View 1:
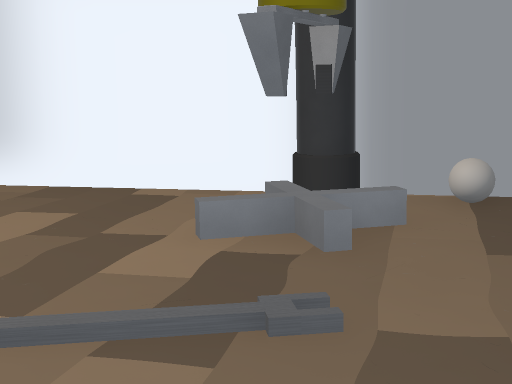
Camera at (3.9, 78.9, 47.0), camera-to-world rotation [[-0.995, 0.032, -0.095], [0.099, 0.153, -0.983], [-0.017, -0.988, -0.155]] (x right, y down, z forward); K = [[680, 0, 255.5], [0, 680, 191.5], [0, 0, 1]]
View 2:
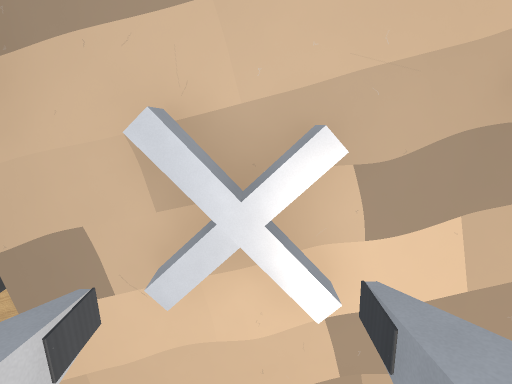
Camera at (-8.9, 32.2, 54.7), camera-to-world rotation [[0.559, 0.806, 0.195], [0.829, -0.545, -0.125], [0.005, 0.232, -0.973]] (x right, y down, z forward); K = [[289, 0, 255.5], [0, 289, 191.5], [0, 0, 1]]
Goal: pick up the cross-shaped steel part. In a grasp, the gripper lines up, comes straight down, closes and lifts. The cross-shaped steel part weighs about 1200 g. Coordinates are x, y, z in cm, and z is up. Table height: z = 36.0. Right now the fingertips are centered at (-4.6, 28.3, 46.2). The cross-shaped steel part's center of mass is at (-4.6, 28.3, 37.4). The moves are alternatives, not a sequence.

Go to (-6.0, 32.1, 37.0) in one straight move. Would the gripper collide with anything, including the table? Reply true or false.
true

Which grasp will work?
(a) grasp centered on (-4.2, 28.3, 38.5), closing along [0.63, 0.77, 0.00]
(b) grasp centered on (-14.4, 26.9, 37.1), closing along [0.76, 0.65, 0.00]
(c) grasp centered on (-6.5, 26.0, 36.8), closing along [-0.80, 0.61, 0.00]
(a)

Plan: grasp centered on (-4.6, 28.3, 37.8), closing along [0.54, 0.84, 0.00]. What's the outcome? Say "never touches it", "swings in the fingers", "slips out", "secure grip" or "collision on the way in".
secure grip
